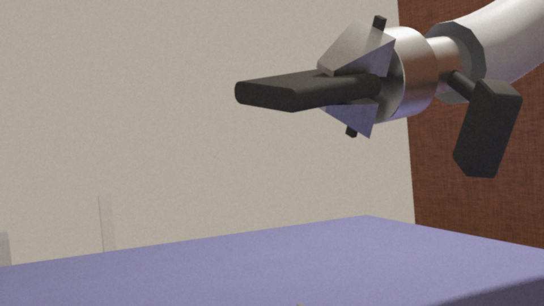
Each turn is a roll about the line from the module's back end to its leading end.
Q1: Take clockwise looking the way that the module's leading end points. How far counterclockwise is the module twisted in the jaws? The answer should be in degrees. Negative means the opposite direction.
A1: -19
